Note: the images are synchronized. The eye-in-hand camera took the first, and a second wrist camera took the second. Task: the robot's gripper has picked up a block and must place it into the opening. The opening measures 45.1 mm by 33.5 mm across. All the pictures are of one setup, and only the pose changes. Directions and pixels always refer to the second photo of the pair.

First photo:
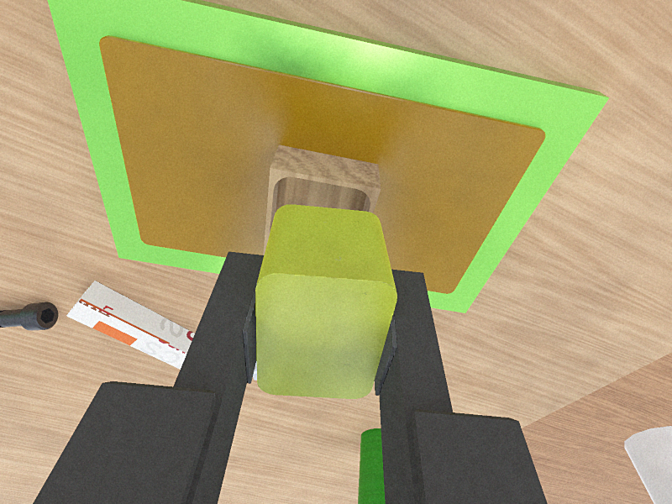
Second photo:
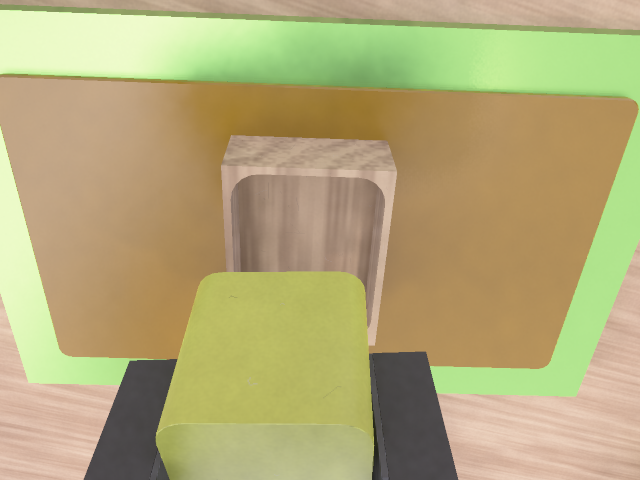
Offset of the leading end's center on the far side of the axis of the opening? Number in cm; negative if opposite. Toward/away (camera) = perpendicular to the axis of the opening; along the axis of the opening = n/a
0.58

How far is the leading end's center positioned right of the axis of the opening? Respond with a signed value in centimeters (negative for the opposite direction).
-0.34

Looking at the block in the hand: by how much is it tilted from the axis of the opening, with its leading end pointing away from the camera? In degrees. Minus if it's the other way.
-6.6
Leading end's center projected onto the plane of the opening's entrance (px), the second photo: (290, 284)
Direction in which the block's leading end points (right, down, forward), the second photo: [0.03, -0.62, 0.79]

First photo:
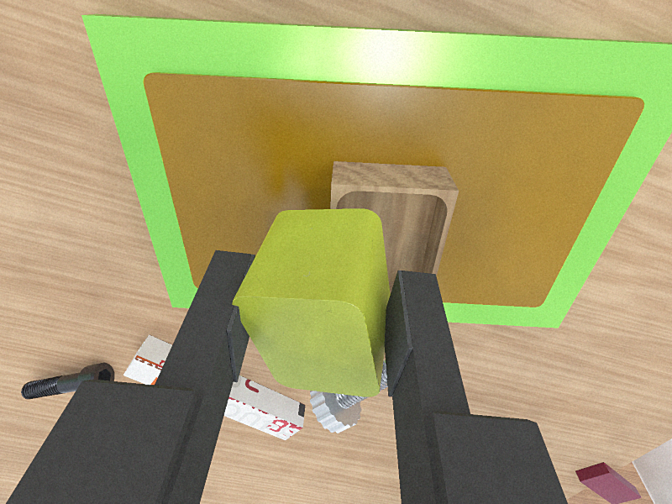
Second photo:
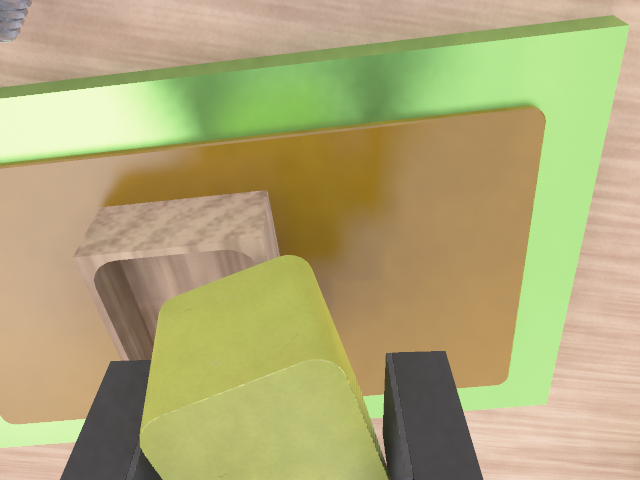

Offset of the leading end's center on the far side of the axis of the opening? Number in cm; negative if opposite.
-0.38

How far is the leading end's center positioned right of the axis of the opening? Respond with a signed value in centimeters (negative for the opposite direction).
1.52

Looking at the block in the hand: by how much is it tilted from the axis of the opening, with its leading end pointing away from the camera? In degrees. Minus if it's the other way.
11.5
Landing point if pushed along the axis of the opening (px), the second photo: (268, 332)
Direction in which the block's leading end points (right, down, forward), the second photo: [-0.16, -0.44, 0.88]

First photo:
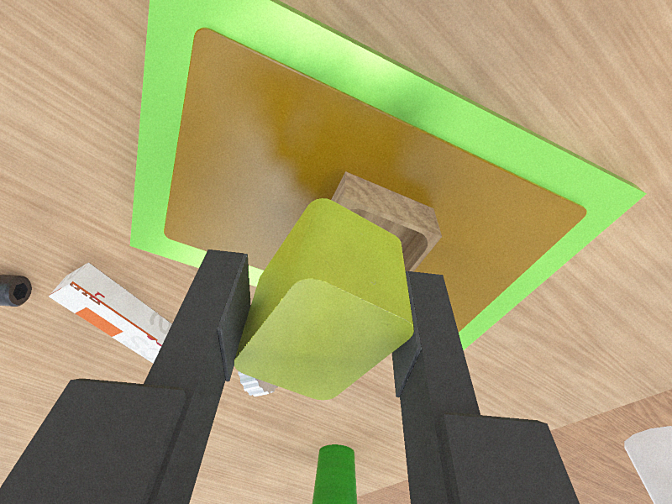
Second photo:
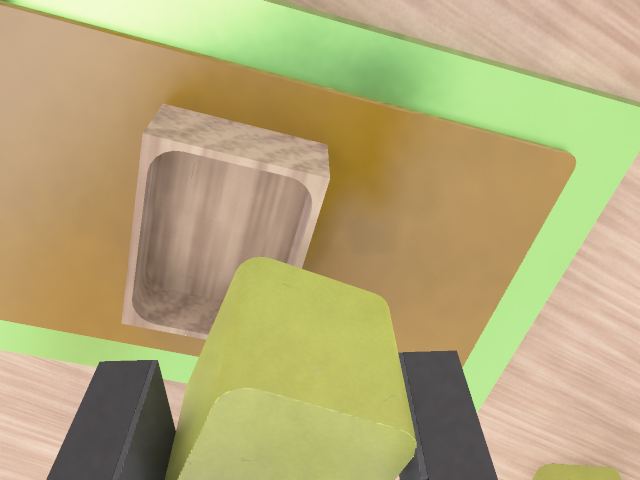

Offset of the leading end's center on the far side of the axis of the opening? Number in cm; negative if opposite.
1.02

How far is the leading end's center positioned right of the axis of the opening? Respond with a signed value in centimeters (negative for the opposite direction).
1.63

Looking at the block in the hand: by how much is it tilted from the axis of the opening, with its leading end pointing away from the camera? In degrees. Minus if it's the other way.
-0.3
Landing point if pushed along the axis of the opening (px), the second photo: (285, 303)
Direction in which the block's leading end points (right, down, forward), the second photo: [-0.02, -0.54, 0.84]

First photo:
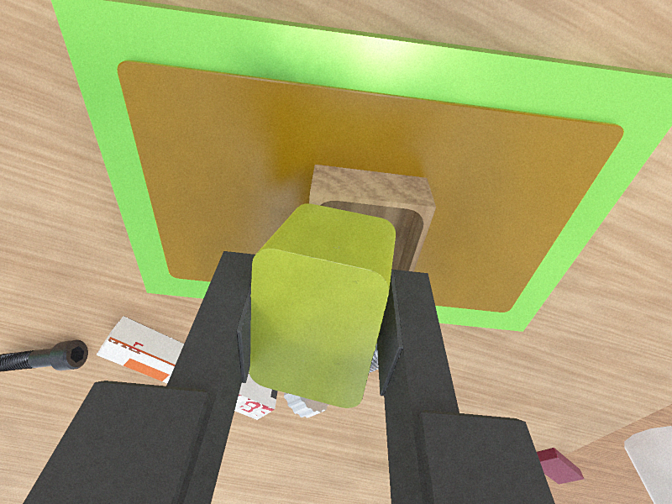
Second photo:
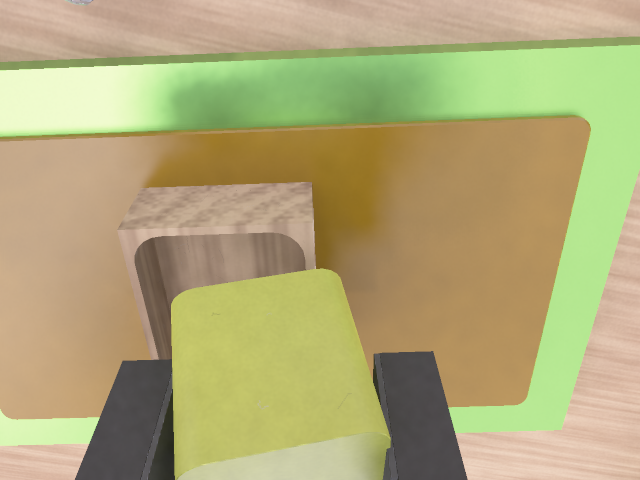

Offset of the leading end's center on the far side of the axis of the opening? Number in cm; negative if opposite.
-0.14

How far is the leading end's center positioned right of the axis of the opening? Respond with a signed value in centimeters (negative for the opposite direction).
0.78

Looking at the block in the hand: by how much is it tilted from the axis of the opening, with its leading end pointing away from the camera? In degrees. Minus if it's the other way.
-10.4
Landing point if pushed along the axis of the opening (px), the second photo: (267, 324)
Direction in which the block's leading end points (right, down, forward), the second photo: [-0.20, -0.69, 0.70]

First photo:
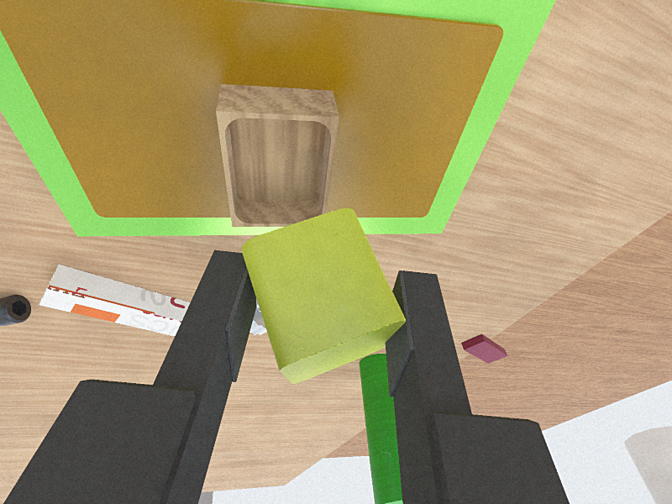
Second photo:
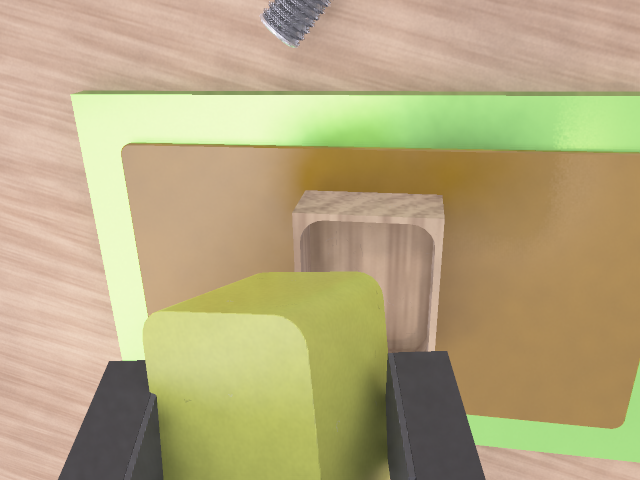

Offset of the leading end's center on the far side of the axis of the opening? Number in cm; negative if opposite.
-0.12

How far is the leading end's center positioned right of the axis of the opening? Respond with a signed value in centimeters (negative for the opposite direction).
-0.67

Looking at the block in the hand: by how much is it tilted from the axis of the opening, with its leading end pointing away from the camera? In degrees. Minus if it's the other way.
10.4
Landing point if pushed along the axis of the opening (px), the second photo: (340, 293)
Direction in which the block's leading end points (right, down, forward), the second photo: [0.45, -0.15, 0.88]
